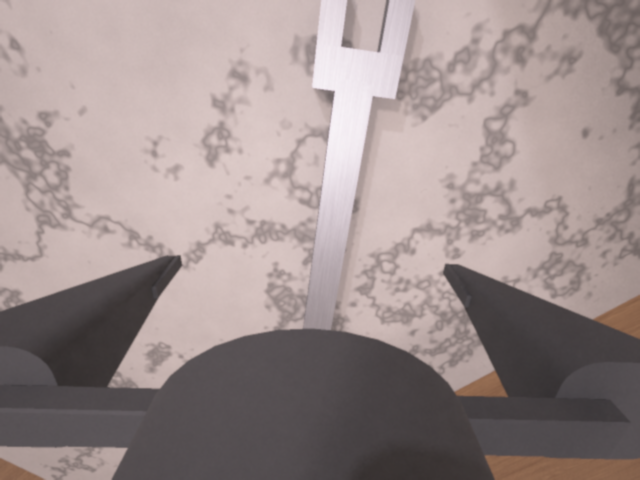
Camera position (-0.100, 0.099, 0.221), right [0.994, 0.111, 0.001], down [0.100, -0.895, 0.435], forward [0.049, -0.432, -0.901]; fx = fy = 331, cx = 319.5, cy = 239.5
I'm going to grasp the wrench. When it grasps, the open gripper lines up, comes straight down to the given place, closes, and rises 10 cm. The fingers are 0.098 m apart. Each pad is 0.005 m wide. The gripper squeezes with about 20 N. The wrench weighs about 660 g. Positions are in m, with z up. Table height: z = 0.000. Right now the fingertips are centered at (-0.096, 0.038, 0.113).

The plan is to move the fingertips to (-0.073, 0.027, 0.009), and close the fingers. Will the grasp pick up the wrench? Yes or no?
Yes

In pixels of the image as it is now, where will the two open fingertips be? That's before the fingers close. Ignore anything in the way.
(275, 200) and (420, 205)

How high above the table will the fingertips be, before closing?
0.009 m
